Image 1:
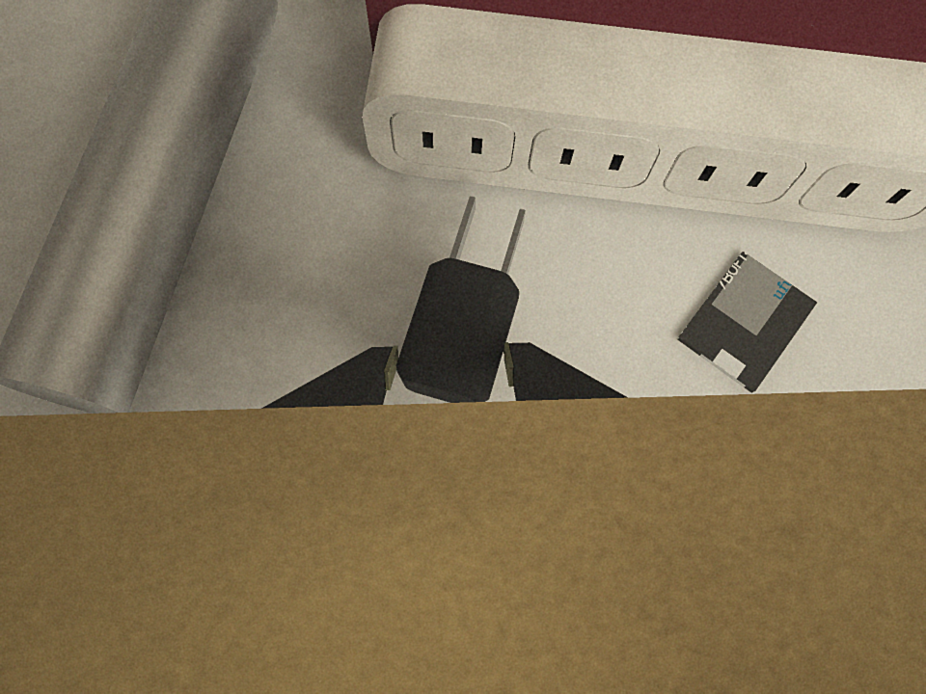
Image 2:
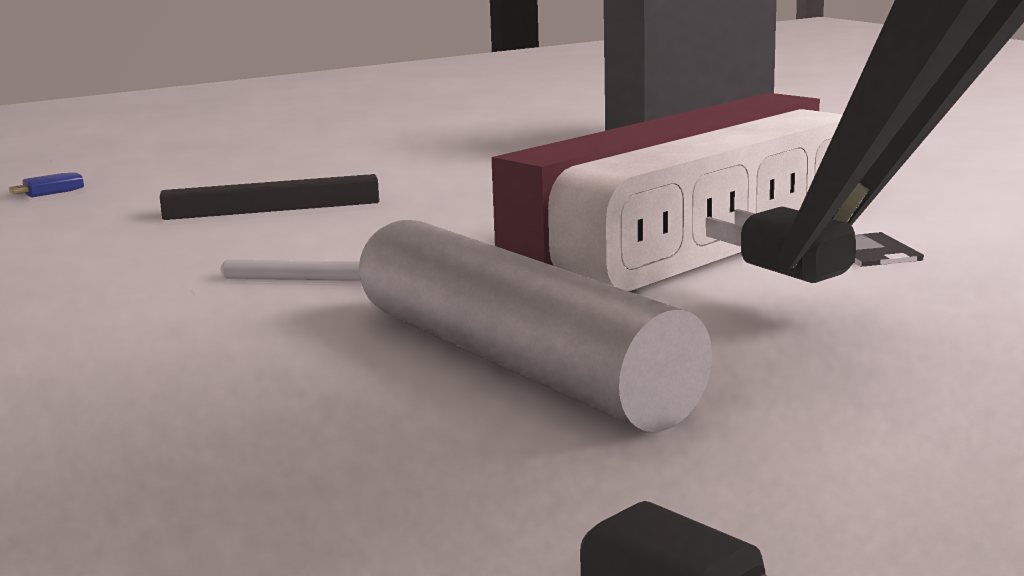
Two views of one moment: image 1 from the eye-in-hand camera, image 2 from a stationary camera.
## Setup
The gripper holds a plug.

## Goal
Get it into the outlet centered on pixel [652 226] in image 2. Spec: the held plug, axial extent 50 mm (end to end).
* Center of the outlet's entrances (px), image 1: (452, 143)
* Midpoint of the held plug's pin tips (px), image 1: (497, 207)
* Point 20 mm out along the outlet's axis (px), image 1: (442, 212)
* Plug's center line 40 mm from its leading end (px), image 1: (451, 355)
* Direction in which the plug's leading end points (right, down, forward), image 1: [0.28, -0.92, 0.28]
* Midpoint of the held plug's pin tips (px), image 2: (721, 222)
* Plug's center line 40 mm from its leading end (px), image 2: (811, 247)
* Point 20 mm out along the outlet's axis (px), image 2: (700, 236)
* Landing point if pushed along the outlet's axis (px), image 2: (679, 213)
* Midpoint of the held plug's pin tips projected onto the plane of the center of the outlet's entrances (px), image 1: (505, 146)

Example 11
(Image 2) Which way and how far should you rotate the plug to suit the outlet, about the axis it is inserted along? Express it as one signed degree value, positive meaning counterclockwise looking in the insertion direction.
-2°

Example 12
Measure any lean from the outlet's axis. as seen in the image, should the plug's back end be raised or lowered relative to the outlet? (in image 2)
it should be raised.

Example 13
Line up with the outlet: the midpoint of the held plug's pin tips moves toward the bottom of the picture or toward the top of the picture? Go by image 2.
Down

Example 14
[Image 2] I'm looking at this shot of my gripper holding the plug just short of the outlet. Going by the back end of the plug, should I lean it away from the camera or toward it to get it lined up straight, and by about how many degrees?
Away from the camera, 9°

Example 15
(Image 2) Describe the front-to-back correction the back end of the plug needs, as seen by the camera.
Leaning away from the camera

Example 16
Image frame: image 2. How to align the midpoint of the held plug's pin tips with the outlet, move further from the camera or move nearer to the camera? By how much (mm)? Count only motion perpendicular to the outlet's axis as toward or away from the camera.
Nearer, 12.3 mm

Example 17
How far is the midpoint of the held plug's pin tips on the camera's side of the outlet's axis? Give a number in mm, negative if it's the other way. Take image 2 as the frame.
-12.3

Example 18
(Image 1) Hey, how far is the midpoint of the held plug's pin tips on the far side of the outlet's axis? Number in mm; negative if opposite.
-2.1

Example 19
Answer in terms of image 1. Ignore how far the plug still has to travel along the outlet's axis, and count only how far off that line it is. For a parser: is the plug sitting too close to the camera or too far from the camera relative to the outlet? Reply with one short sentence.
It is too close to the camera.
